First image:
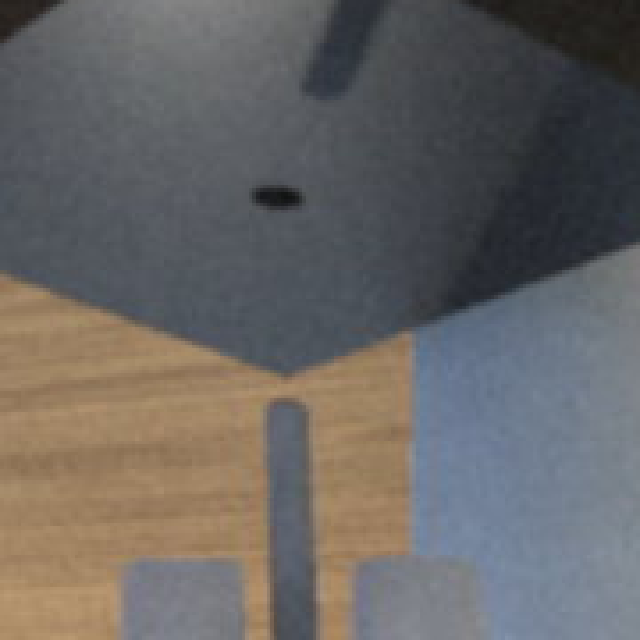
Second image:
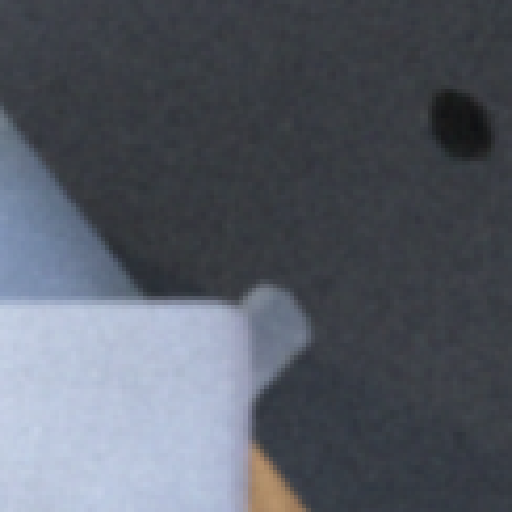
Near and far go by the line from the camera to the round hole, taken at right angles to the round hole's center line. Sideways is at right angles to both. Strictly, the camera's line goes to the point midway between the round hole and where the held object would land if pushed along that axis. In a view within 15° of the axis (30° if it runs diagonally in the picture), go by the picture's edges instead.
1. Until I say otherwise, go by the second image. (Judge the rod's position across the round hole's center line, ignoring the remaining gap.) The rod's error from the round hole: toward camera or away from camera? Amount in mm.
Away from camera, 1 mm.
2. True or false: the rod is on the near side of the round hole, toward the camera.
False
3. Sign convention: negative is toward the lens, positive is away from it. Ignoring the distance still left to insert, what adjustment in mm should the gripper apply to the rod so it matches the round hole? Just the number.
-1
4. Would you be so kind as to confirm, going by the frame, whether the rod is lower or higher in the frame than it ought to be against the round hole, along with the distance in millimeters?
Lower, 1 mm
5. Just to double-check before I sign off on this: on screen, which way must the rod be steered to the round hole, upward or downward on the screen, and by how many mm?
Upward, 1 mm
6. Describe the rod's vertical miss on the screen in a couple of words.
Too far down
